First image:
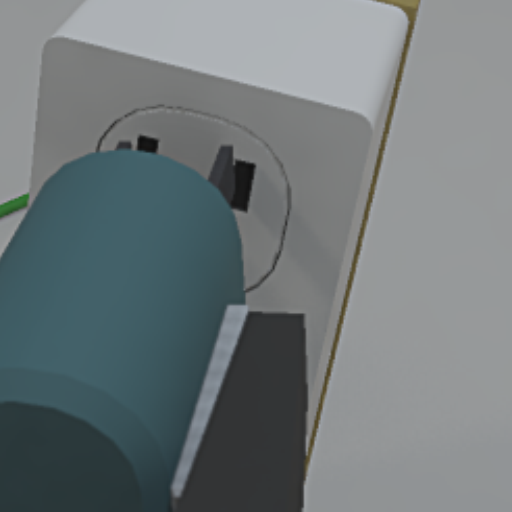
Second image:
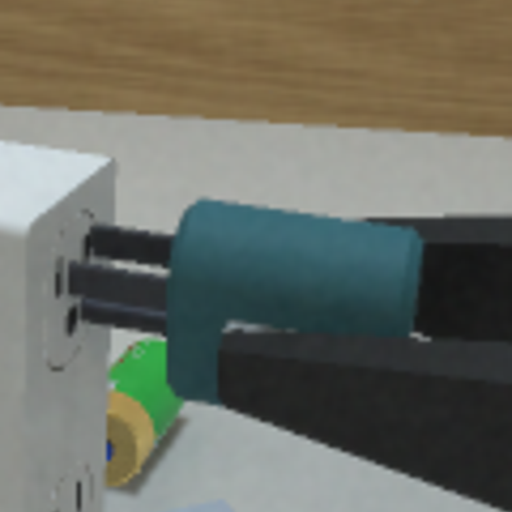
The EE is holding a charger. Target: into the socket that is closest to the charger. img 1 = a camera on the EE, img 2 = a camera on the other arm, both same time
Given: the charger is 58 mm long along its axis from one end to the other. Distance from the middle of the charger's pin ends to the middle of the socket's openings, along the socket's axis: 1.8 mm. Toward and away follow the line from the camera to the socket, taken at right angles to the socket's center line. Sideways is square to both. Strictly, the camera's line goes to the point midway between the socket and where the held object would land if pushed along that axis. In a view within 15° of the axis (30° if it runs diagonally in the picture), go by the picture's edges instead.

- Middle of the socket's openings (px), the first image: x=188, y=206
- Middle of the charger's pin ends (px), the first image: x=181, y=197
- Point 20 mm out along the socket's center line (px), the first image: x=140, y=294
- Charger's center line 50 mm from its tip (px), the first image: x=67, y=479
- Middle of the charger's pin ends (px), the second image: x=80, y=281
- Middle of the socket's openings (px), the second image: x=72, y=291
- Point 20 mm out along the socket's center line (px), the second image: x=177, y=310
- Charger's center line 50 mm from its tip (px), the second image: x=360, y=328
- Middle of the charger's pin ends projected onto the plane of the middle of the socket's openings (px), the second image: x=71, y=280
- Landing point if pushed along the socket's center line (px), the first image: x=185, y=190

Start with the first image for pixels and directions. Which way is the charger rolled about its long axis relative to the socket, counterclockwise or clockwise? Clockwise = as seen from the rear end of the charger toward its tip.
Counterclockwise

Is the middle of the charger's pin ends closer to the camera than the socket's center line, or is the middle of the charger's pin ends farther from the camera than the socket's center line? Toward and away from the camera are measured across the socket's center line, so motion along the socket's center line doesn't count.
Closer
